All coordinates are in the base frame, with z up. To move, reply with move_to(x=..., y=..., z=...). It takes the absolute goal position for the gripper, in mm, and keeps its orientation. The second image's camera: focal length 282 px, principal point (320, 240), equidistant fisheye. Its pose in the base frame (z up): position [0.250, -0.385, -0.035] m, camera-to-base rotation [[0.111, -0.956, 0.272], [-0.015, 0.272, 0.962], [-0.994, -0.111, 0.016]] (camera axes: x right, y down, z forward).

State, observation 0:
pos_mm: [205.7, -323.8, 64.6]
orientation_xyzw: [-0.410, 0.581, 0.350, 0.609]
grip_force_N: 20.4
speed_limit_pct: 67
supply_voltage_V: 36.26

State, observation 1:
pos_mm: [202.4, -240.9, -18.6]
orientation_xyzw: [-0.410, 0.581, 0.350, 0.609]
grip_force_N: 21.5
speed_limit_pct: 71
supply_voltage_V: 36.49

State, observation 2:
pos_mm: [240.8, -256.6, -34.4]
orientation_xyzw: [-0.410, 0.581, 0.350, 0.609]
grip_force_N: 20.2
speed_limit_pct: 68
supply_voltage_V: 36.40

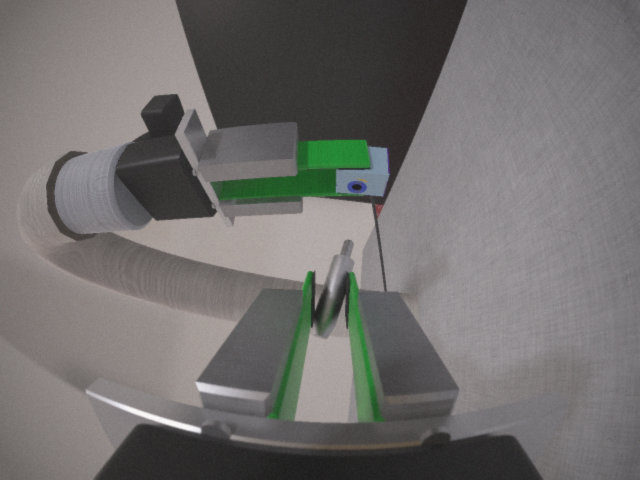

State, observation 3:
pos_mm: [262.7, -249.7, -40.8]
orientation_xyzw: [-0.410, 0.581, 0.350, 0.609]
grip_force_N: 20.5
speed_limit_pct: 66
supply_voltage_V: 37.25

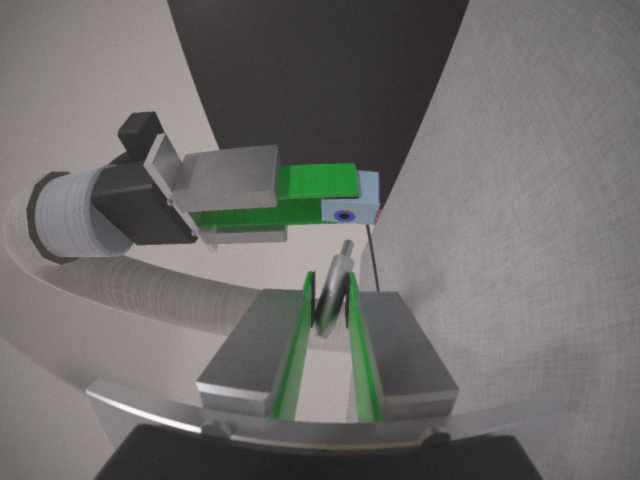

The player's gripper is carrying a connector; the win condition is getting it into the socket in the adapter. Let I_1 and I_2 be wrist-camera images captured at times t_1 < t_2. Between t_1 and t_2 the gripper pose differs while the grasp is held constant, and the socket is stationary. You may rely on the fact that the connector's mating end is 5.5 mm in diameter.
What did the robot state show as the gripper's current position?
[262.7, -249.7, -40.8]
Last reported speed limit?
66%
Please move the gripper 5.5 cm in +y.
move_to(x=262.7, y=-194.7, z=-40.8)
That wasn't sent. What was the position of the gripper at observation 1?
[202.4, -240.9, -18.6]
